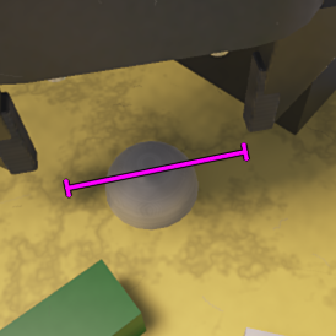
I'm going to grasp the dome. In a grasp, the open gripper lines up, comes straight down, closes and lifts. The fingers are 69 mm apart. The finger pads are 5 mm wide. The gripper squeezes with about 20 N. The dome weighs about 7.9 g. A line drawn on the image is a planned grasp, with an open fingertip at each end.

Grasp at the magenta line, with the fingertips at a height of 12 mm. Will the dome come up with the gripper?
No.
